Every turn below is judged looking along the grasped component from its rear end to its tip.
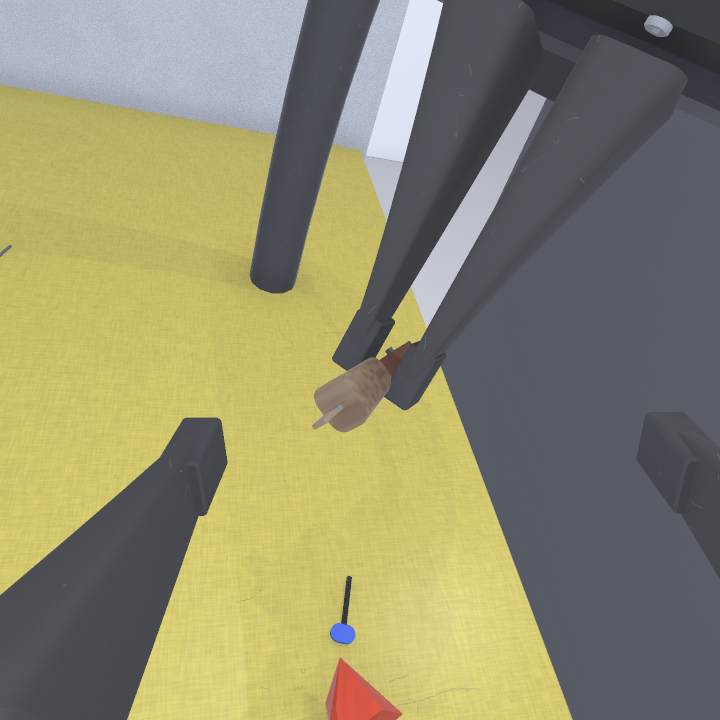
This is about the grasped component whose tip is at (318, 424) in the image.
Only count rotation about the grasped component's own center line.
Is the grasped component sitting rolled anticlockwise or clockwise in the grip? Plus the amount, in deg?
anticlockwise, 27 degrees
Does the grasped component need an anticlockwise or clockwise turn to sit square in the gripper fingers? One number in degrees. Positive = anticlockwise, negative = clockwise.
-27
